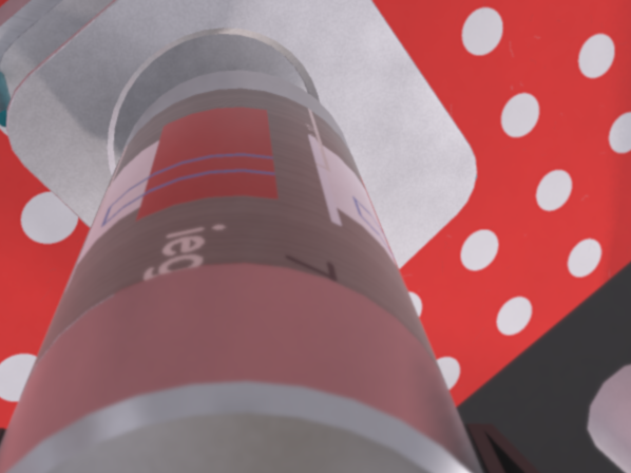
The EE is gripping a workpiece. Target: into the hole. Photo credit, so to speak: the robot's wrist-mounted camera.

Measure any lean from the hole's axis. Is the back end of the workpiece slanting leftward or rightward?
It slants leftward.

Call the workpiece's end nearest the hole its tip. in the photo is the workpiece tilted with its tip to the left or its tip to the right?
right

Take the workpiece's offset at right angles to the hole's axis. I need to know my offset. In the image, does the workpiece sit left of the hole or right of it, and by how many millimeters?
Left of it, 4 mm

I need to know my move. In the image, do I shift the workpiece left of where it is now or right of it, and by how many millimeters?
Right of it, 4 mm

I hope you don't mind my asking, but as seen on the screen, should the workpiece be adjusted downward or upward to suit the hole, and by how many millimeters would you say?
Upward, 3 mm

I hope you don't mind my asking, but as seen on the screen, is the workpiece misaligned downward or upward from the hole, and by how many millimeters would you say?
Downward, 3 mm
